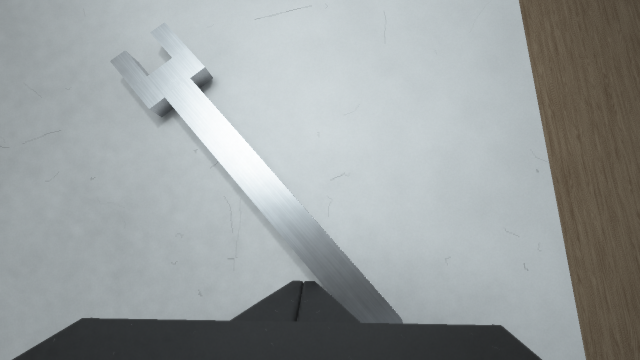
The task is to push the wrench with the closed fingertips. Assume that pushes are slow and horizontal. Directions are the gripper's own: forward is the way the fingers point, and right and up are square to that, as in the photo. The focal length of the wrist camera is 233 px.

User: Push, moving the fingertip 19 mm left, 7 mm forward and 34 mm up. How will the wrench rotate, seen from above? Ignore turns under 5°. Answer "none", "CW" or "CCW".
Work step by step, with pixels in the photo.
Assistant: The push goes from (303, 290) to (269, 219).
In the photo, it goes mostly up.
The center of mass is at (241, 160).
The push's line passes through the center of mass.
Pushing up, through the center of mass, slides it with almost no turn.
Answer: none
